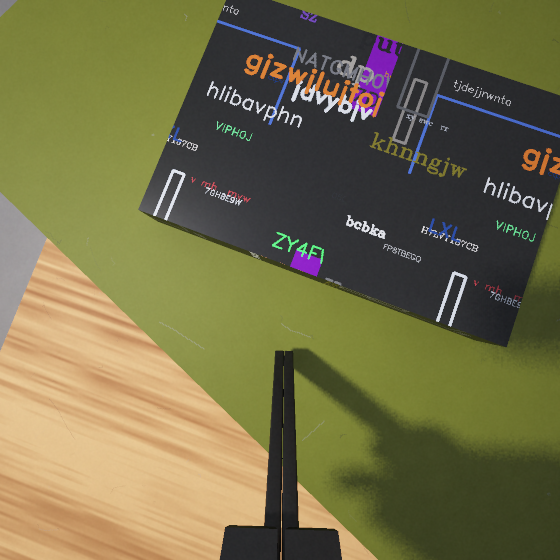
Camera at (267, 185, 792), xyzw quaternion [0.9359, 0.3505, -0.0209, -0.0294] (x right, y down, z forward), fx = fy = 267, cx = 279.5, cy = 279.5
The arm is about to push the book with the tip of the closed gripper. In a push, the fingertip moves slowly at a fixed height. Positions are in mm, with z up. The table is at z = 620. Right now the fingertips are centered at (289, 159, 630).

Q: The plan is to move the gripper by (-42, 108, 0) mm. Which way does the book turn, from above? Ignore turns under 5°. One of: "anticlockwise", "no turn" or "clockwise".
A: no turn

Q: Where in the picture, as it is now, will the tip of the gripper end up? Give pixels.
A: (347, 179)

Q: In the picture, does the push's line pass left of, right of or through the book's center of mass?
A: Through it

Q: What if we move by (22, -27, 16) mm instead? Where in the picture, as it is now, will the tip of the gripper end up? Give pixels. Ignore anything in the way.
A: (282, 430)

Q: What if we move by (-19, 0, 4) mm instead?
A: (259, 336)

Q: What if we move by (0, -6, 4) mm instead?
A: (276, 367)
